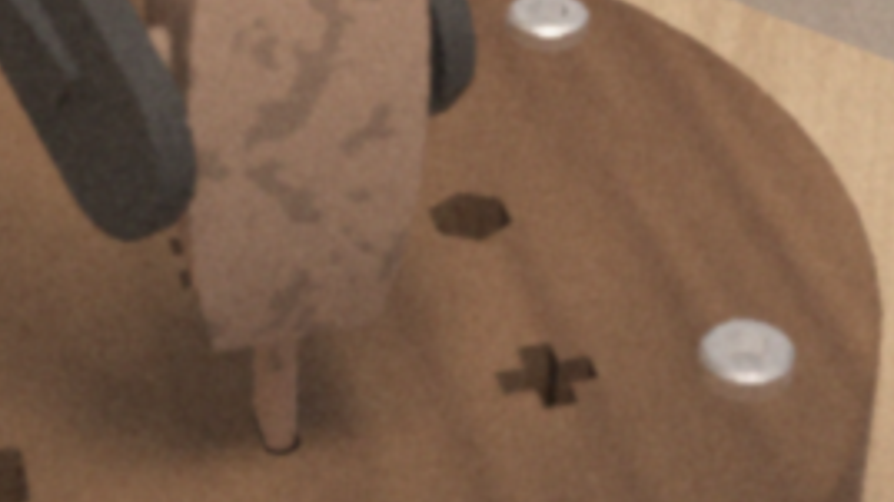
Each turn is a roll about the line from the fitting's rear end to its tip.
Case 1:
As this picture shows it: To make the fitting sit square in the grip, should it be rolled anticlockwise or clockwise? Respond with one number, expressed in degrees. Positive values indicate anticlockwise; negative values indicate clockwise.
23

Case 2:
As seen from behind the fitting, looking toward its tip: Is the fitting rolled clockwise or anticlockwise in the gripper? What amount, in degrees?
Clockwise, 23°

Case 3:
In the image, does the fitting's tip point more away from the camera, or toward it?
Away

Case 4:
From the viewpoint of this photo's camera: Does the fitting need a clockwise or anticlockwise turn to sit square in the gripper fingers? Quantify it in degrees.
Anticlockwise, 23°

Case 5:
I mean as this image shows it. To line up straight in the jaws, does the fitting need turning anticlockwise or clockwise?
Anticlockwise
